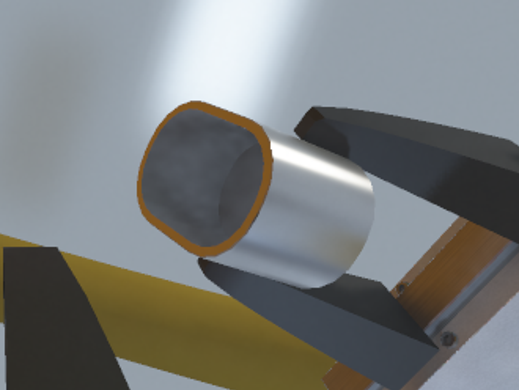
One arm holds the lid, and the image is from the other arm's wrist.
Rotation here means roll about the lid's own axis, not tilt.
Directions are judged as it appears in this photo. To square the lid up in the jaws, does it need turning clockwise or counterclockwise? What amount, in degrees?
17 degrees clockwise

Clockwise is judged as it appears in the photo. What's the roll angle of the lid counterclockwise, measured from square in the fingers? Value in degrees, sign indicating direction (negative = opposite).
17

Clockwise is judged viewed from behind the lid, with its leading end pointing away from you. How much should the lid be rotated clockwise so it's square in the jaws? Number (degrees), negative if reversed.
-17

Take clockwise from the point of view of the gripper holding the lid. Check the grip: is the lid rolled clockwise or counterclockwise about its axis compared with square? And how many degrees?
17 degrees clockwise
